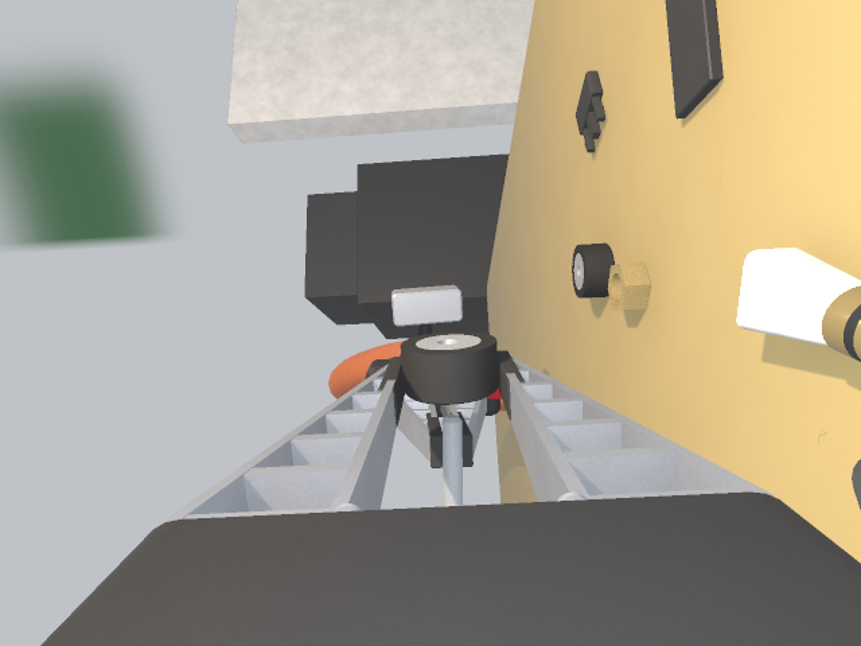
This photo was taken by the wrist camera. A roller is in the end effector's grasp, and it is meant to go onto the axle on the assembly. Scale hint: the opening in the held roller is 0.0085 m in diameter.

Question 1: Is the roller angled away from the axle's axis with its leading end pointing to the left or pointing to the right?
right
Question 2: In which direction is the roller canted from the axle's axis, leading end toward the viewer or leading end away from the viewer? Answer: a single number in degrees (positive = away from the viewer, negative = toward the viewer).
6
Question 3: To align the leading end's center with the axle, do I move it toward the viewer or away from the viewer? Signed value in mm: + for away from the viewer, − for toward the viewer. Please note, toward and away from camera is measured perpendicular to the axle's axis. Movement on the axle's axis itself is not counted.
7
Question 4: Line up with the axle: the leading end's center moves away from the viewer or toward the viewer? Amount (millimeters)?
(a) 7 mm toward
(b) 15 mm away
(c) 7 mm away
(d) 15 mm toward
c
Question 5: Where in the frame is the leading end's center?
(451, 388)
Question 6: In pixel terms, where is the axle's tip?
(452, 416)
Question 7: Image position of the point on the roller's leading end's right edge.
(498, 385)
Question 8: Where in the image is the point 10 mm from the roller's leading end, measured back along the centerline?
(449, 363)
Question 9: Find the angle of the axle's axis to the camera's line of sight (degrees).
74
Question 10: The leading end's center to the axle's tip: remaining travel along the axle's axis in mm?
13 mm
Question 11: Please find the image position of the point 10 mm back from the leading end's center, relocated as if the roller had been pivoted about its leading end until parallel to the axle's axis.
(450, 363)
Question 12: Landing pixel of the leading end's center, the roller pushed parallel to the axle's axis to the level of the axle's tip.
(451, 421)
